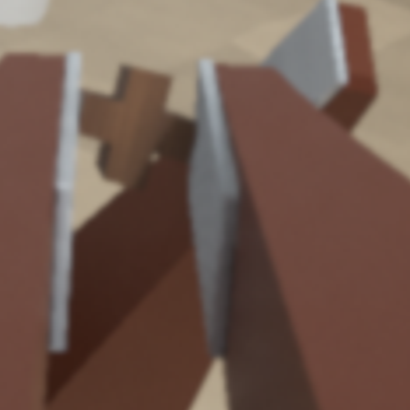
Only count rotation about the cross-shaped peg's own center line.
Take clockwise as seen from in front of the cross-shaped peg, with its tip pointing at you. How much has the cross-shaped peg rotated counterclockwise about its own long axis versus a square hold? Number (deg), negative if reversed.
11

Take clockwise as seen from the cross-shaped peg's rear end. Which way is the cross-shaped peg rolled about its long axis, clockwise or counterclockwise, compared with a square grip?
clockwise

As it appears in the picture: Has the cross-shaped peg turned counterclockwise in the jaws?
no

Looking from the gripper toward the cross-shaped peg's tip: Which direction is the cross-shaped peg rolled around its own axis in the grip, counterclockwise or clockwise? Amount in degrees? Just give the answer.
11° clockwise
